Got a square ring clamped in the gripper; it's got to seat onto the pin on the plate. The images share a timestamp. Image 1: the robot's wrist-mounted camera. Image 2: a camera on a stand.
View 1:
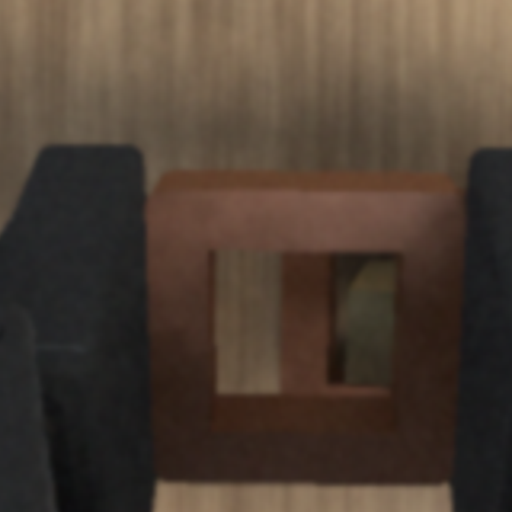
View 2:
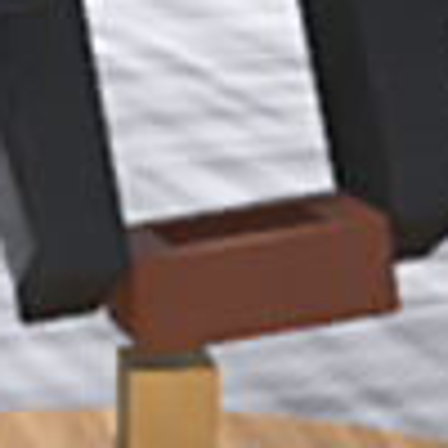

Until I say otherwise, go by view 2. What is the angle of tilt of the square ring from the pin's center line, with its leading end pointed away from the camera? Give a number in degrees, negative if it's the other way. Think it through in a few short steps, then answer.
If it were straight, the square ring would be seen about 73° from end-on
It's seen about 80° from end-on
Its rear end leans 80 - 73 = 7° farther from the camera, so its leading end points closer to the camera
Answer: -7

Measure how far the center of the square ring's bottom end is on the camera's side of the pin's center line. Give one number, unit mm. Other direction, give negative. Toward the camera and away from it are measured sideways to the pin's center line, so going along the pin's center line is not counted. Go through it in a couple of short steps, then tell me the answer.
Leading end at x=250, y=316, pin at x=167, y=357
Gap along the axis ≈ 4.0 mm
Pushed straight on, it lands at x=249, y=363
Its miss has a component of 4.7 px closer to the camera
Scale that way ≈ 3.7 px/mm
Offset = 4.7 / 3.7 = 1.3 mm
Answer: 1.3

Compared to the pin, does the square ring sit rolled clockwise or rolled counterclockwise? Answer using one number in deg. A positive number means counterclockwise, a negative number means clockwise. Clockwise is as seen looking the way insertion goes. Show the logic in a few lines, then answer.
Across its leading end, its midline runs from x=123, y=337 to x=376, y=294
Matched to the pin, that would run from x=123, y=337 to x=376, y=294
So it's rolled about 0°
Answer: 0

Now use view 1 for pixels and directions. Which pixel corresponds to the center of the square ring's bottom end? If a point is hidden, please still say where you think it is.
x=305, y=311

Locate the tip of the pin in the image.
x=394, y=338

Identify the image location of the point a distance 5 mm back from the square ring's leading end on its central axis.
x=304, y=332

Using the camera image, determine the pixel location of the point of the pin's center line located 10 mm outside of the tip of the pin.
x=385, y=363

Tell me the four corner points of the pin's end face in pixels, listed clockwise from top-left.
x=348, y=289, x=443, y=293, x=440, y=387, x=345, y=383

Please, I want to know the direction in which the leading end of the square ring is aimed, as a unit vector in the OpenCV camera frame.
[0.01, -0.33, 0.94]

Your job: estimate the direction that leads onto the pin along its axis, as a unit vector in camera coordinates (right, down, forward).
[0.14, -0.19, 0.97]

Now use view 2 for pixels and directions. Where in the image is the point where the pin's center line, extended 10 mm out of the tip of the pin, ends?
x=168, y=238

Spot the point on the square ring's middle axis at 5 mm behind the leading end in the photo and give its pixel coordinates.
x=241, y=255

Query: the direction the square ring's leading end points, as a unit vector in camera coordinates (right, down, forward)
[0.14, 0.99, -0.04]

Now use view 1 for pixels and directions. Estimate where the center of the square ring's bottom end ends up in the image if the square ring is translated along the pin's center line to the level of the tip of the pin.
x=311, y=303
